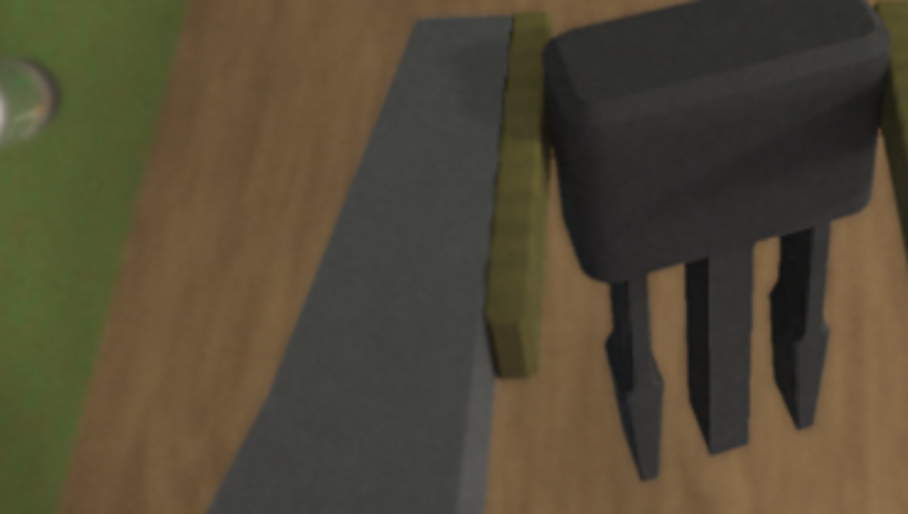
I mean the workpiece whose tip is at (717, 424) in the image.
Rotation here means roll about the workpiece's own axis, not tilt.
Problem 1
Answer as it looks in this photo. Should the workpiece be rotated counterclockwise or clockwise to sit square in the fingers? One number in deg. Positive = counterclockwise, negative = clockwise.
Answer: -16.9
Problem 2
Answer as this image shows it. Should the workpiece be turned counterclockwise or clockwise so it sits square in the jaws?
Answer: Clockwise
